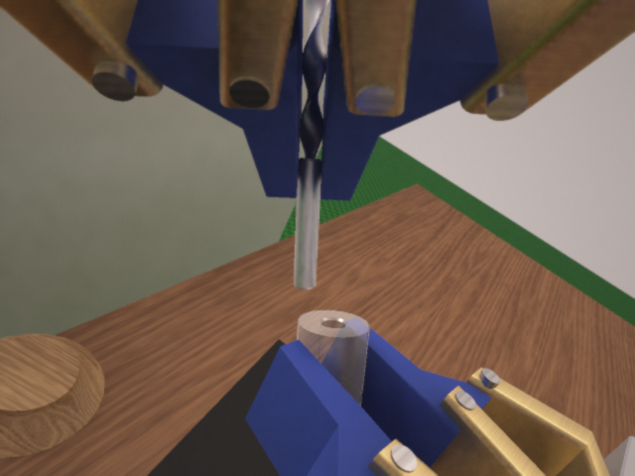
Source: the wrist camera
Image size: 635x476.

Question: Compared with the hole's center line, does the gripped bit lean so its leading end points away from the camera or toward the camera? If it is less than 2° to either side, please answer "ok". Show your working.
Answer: If it were straight, the gripped bit would be seen about 73° from end-on
It's seen about 70° from end-on
Its back end leans 73 - 70 = 3° toward the camera, so its leading end points away from the camera
Answer: away

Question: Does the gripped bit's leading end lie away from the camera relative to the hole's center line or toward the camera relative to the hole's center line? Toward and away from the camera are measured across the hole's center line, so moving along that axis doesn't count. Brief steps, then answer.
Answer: Leading end at [304, 286], hole at [333, 322]
Gap along the axis ≈ 9.5 mm
Pushed straight in, it lands at [301, 331]
Its miss has a component of 11.9 px toward the camera
Scale that way ≈ 1.83 px/mm
Offset = 11.9 / 1.83 = 6.5 mm
Answer: toward

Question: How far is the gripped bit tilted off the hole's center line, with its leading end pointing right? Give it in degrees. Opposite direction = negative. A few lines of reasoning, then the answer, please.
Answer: Leading end at [304, 286]
50 mm back along its center line: [316, 5]
If it were straight, that would be at [326, 11]
The difference has a component of 9.3 px left
At about 5.84 px/mm, that's 9.3 / 5.84 = 1.6 mm
Its back end leans asin(1.6 / 50) = 2° that way, so its leading end points right
Answer: +2

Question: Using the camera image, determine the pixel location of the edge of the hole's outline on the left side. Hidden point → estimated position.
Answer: [321, 321]

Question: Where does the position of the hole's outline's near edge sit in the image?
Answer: [333, 327]

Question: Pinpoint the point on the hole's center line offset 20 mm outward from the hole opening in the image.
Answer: [342, 230]

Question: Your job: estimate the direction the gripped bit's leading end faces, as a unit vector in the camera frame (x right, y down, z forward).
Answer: [-0.05, 0.97, 0.24]

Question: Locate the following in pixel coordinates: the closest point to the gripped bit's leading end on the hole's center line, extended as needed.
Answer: [337, 280]
